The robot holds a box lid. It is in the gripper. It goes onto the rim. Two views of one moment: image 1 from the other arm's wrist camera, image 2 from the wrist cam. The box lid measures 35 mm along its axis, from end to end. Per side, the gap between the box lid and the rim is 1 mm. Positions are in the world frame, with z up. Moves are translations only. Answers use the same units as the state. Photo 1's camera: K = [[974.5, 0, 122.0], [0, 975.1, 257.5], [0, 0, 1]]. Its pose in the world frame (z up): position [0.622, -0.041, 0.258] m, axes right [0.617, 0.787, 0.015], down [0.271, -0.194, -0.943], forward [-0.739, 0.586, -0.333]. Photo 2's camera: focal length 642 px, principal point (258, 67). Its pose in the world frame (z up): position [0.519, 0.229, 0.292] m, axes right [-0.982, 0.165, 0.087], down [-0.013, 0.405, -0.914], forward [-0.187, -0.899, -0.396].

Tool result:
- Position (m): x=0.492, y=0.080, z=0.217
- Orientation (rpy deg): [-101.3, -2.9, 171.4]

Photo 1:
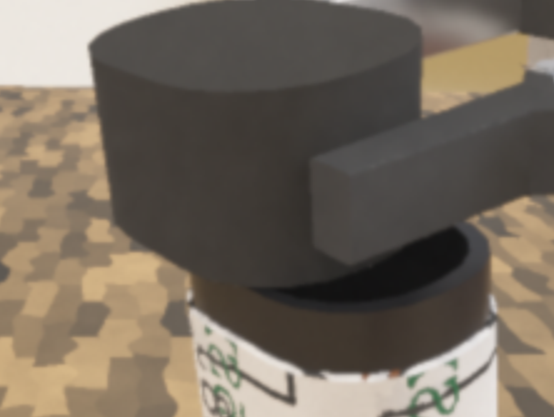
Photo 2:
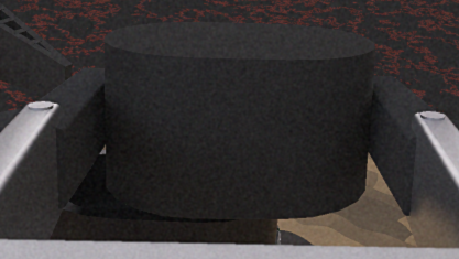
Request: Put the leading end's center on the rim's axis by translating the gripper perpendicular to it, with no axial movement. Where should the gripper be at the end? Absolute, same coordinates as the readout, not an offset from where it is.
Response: x=0.510, y=0.080, z=0.217

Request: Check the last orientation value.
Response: [-101.3, -2.9, 171.4]
